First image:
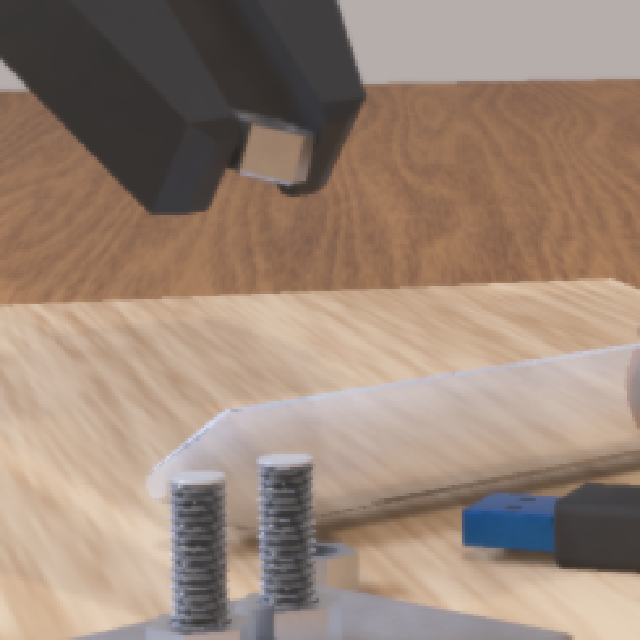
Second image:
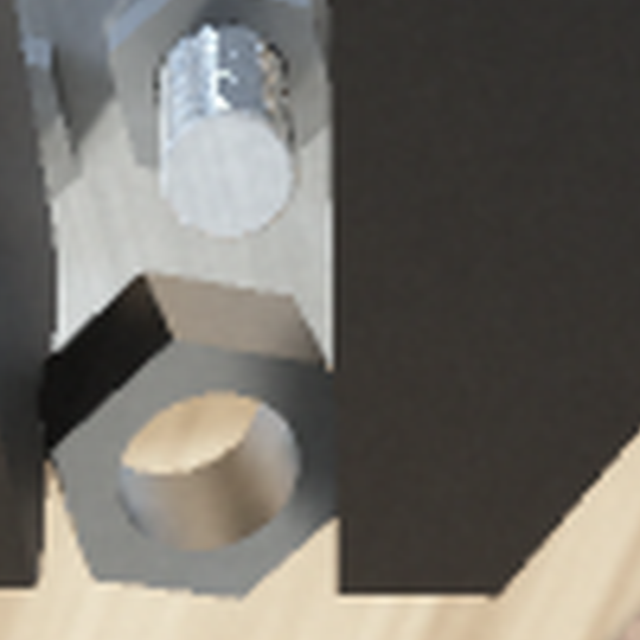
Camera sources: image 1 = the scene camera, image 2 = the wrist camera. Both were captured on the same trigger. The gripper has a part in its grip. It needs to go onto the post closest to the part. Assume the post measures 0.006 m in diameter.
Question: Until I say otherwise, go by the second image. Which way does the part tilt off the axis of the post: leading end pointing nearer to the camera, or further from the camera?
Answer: Nearer

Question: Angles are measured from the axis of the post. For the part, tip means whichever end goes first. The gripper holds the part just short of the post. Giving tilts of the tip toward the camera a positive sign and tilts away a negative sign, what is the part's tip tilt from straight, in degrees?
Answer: +11.1°

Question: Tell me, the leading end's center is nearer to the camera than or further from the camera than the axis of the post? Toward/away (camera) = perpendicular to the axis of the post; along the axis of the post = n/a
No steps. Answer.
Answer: Nearer

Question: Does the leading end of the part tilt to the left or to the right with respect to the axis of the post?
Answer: Left

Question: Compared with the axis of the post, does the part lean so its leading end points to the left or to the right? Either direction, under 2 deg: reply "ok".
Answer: Left

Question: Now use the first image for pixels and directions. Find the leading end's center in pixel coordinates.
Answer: (253, 170)

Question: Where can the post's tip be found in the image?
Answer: (285, 458)

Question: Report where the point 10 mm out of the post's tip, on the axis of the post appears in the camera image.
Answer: (283, 359)

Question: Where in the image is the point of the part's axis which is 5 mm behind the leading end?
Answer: (266, 123)

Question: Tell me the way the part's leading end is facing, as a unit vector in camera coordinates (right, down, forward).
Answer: [-0.25, 0.96, 0.07]

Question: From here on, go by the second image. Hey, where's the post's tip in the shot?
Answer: (229, 176)

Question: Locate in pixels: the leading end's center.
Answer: (175, 397)

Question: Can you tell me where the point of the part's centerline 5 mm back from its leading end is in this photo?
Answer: (207, 471)

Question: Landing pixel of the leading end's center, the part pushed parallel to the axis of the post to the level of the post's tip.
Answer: (169, 156)

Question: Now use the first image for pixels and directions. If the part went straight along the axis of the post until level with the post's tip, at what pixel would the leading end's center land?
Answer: (259, 459)

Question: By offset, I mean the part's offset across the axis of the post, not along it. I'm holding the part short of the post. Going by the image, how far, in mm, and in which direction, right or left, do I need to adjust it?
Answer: 2.6 mm, right
